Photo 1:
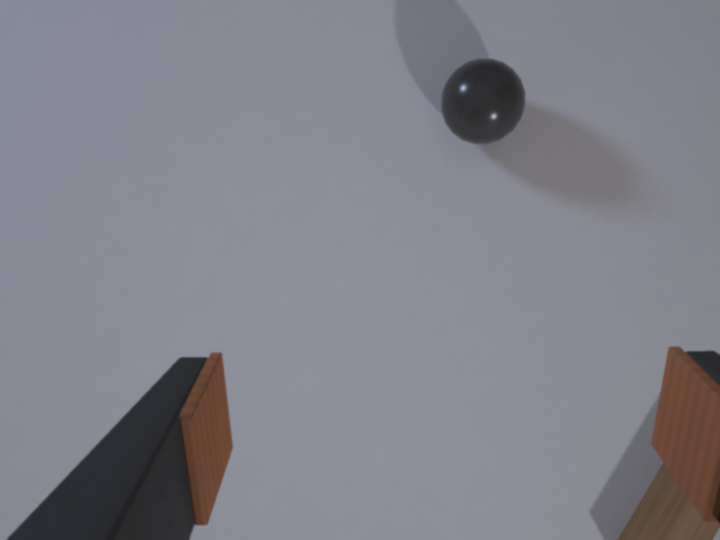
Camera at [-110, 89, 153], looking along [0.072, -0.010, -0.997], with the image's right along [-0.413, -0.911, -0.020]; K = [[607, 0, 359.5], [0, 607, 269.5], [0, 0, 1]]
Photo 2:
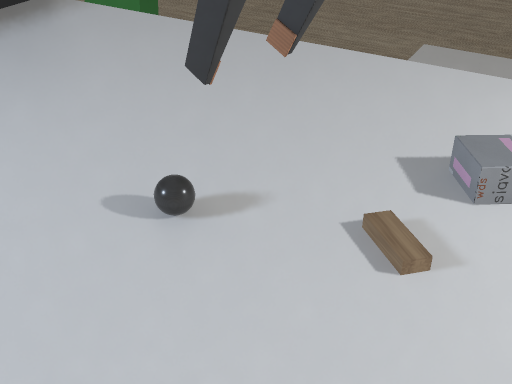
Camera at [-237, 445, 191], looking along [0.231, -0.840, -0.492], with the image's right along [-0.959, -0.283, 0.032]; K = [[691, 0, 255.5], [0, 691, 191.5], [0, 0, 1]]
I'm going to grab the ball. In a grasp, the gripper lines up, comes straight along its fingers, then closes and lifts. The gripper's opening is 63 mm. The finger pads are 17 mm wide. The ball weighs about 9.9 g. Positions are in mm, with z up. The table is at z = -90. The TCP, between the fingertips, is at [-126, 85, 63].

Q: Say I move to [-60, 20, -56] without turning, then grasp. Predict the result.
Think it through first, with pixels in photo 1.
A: Open fingertips: [403, 102] and [584, 99]
Their height above the table: 34 mm
Way in: clear.
Between the pads: nothing. They close 3 mm short of it.
Answer: The fingers miss it, and close on air.

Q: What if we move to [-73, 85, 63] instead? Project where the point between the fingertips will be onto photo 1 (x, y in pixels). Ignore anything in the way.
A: [296, 80]

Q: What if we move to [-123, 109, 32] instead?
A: [308, 415]

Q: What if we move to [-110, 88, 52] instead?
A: [378, 312]

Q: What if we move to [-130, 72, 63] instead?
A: [535, 391]

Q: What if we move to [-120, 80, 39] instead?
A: [442, 341]

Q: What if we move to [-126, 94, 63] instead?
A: [388, 422]
